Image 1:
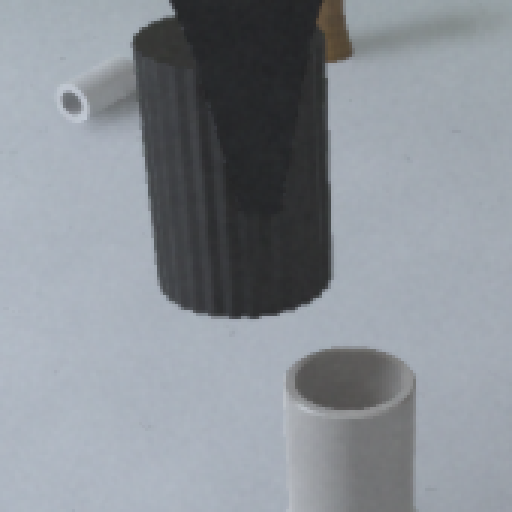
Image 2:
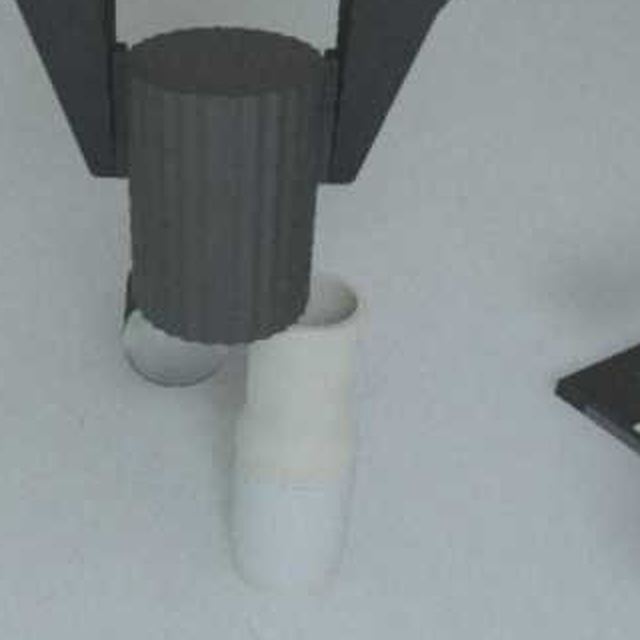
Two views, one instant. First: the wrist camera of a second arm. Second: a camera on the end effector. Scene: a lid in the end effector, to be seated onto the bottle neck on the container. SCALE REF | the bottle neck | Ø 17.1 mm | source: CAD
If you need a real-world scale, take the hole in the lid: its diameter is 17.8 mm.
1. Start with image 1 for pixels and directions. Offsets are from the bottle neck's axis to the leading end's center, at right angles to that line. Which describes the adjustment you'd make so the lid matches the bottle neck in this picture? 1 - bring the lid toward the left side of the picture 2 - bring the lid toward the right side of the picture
2
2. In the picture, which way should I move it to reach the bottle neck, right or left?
right
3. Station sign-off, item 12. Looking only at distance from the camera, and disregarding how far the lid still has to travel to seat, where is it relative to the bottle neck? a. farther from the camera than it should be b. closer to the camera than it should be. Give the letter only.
a
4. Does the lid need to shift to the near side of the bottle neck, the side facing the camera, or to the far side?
near
